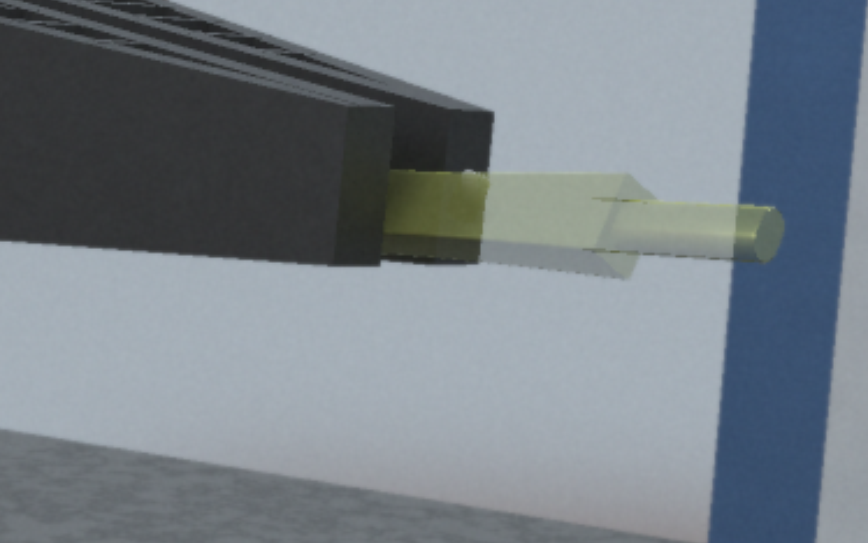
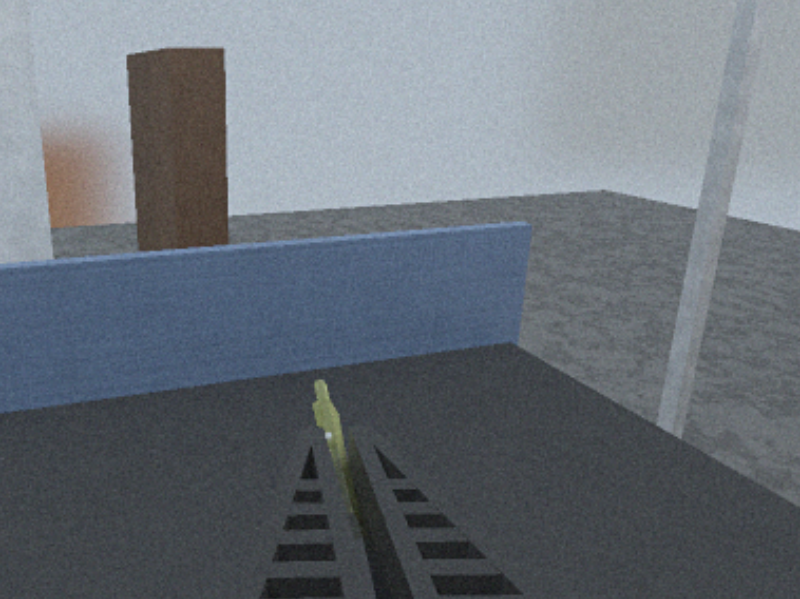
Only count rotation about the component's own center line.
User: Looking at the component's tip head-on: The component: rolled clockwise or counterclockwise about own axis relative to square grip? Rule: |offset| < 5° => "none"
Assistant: Clockwise
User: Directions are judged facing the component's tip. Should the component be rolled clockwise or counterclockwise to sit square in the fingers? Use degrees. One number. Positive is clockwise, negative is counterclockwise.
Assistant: -30
